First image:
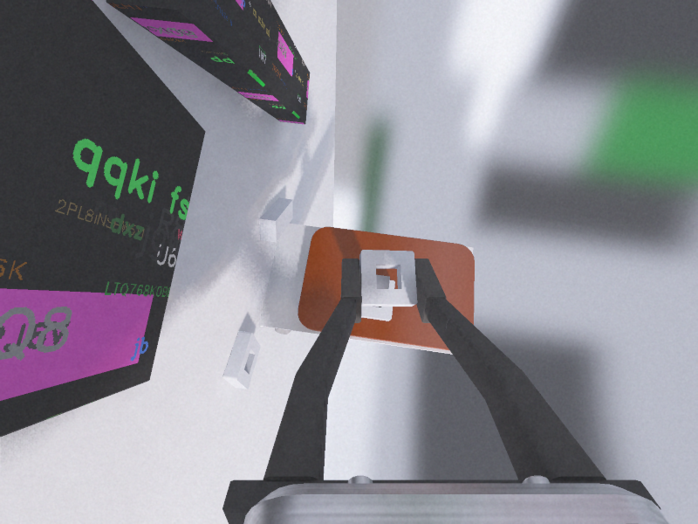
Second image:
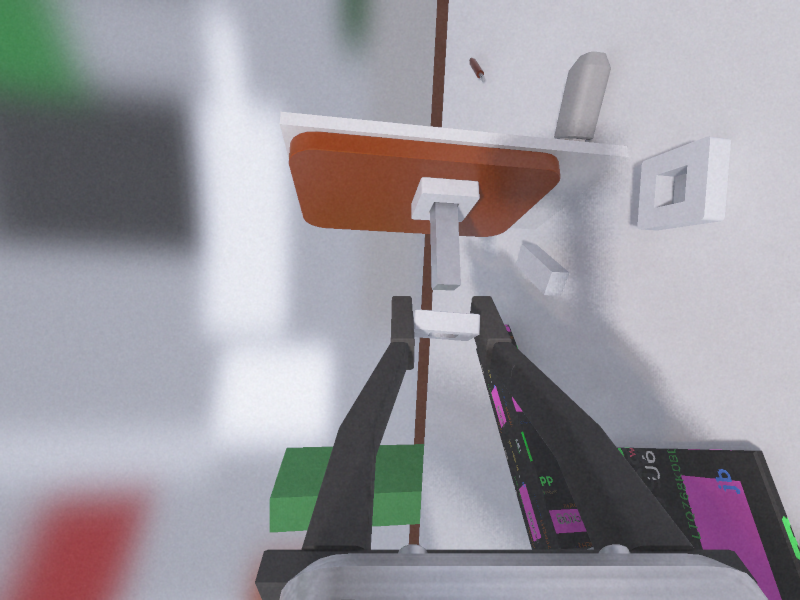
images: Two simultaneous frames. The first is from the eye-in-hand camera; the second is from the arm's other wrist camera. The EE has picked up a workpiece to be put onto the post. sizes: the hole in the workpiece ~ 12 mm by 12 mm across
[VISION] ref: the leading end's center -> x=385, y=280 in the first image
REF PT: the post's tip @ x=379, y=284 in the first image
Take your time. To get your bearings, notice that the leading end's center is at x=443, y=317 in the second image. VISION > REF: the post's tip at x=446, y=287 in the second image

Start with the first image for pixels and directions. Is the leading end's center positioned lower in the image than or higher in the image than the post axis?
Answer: lower
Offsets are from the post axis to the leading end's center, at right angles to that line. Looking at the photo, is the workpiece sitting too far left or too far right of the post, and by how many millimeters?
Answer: Too far right, 1.6 mm
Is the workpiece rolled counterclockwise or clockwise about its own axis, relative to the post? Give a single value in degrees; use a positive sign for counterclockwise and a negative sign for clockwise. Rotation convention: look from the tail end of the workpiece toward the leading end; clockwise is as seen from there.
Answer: 8
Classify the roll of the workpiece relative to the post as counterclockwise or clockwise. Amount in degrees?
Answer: 8 degrees counterclockwise
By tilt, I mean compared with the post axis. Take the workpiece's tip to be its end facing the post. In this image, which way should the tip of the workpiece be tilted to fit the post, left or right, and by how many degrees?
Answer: Right, 5 degrees
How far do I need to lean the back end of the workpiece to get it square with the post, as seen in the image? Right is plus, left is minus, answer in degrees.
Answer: -5°
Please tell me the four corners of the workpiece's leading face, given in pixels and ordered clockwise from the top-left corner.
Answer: x=359, y=254, x=409, y=255, x=412, y=306, x=359, y=306
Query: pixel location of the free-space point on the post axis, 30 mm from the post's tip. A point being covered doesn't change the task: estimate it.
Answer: x=386, y=269
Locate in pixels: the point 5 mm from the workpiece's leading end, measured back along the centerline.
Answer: x=387, y=277
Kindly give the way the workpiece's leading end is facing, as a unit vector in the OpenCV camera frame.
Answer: [-0.08, 0.30, 0.95]
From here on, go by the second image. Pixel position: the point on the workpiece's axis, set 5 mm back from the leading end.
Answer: x=443, y=328
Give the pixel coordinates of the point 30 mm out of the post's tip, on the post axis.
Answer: x=448, y=356
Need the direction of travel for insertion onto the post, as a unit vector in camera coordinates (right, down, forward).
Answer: [0.00, -0.97, 0.23]
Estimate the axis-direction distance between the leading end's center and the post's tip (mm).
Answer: 13.5
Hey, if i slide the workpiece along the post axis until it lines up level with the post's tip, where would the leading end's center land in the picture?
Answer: x=442, y=286
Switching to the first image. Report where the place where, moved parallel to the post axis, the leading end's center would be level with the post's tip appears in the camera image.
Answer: x=382, y=286
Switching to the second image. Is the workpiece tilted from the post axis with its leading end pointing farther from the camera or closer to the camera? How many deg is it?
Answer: 1 degree farther
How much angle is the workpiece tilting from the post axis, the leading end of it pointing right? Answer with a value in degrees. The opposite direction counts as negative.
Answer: 4
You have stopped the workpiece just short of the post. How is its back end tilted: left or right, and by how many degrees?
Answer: Left, 4°
